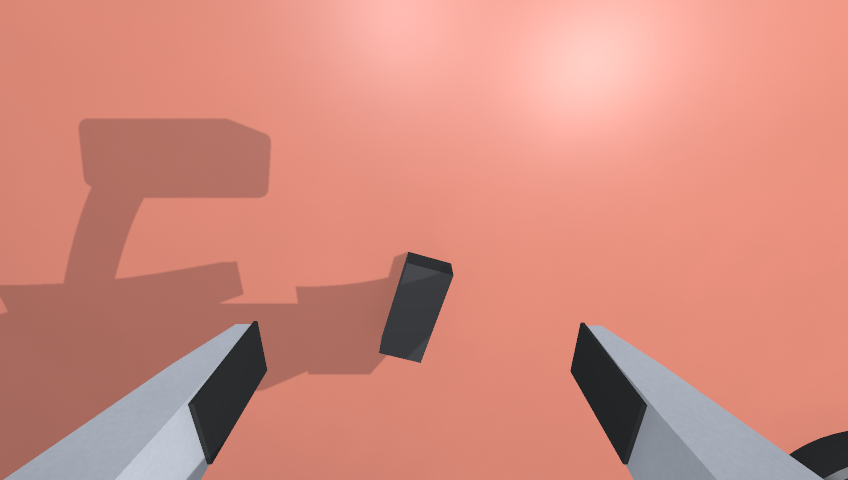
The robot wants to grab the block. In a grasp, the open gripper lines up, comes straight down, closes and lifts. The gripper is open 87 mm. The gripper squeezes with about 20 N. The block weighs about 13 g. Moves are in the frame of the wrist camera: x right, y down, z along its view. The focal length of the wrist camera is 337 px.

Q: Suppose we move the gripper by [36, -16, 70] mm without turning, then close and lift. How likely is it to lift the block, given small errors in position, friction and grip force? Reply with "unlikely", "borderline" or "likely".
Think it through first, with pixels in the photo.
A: Open fingertips: [406, 267] and [585, 268]
Their height above the table: 2 mm
Way in: a finger hits the block at [403, 292].
Answer: unlikely
